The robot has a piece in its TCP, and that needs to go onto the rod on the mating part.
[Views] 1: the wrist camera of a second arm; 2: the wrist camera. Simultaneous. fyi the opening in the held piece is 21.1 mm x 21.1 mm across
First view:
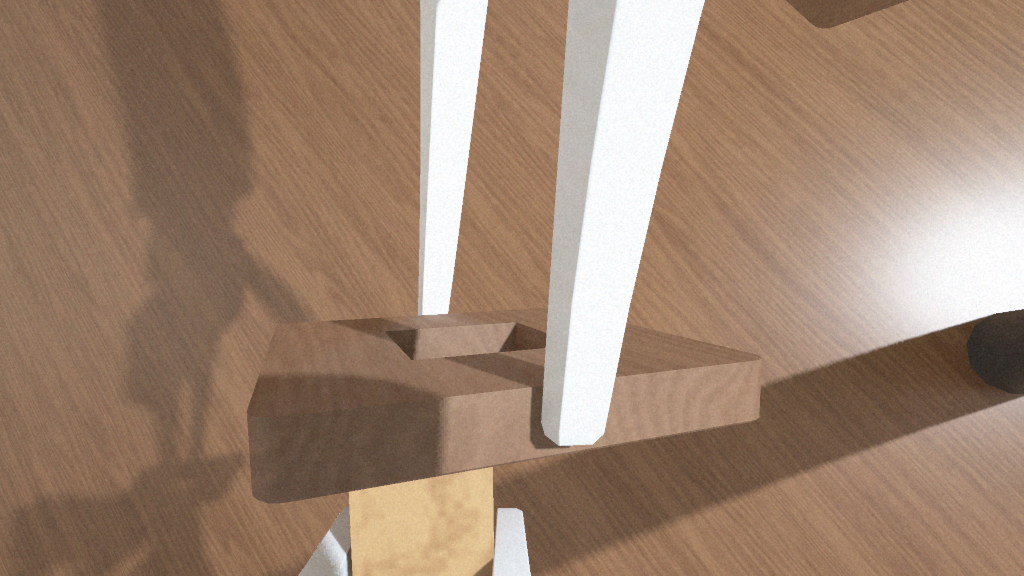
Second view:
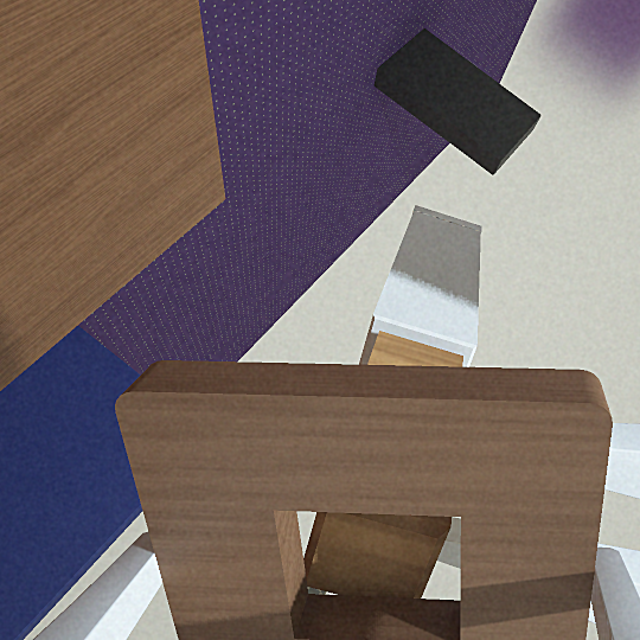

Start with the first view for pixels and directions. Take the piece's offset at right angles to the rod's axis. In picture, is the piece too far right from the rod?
Yes
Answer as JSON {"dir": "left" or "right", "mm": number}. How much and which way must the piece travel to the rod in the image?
{"dir": "left", "mm": 7}
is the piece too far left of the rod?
no
